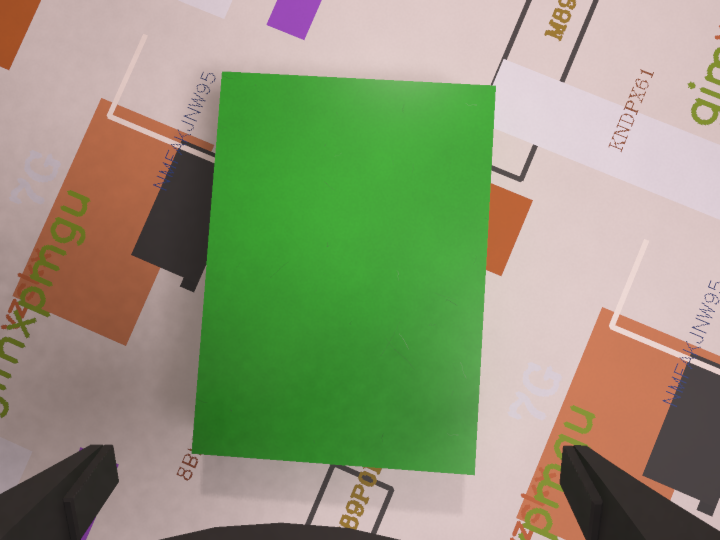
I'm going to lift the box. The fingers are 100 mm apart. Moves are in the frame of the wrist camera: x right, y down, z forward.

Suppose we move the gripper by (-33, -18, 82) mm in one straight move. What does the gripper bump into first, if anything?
The box
